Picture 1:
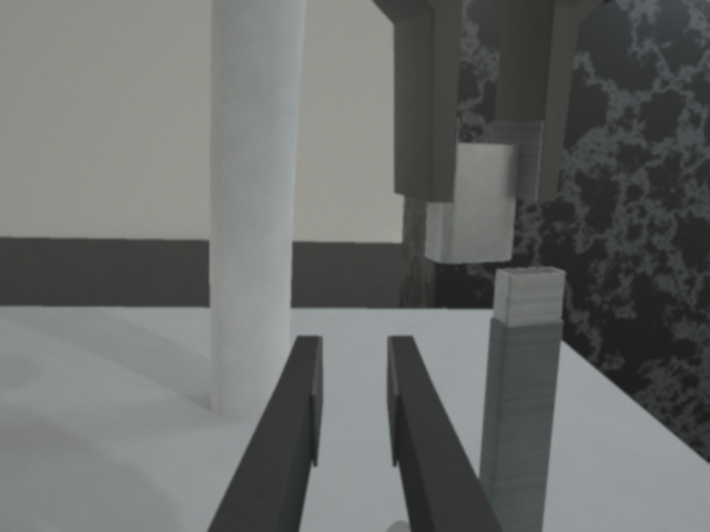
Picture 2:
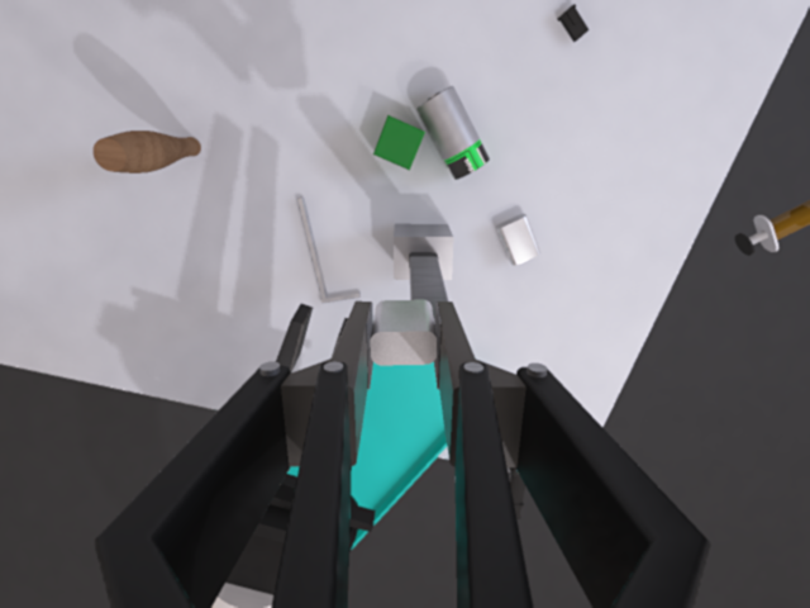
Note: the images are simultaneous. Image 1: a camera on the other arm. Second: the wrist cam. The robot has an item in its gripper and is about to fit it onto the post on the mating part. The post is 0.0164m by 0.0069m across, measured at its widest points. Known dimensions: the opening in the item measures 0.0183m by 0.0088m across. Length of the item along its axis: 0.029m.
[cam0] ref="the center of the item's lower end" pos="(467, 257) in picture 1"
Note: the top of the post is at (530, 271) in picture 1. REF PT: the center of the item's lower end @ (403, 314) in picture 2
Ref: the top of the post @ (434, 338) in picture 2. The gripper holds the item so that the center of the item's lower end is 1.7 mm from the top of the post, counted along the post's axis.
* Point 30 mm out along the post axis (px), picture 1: (541, 149)
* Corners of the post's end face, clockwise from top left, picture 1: (494, 269), (550, 266), (566, 272), (509, 275)
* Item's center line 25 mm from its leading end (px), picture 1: (474, 160)
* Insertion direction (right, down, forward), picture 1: [-0.03, 0.98, 0.21]
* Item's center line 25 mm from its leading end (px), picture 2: (403, 342)
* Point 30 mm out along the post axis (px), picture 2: (439, 376)
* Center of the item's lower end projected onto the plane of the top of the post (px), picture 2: (403, 312)
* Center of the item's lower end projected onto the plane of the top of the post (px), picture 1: (467, 264)
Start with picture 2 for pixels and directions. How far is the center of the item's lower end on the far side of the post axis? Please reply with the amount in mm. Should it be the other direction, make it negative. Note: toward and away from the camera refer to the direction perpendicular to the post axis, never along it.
-11.8
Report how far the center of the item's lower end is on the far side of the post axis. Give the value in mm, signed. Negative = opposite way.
-11.8
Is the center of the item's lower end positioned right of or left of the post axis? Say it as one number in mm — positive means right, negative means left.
-11.1
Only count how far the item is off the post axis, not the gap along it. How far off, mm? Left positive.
11.1 mm
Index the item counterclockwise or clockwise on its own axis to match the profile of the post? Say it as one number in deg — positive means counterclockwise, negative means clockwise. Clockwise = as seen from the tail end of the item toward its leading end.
-2
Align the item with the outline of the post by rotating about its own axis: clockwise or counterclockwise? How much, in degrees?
Clockwise, 2°
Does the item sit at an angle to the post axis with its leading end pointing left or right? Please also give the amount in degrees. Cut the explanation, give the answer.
0°
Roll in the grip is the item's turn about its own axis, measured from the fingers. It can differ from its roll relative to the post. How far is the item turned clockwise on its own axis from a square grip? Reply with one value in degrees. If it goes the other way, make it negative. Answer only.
-2
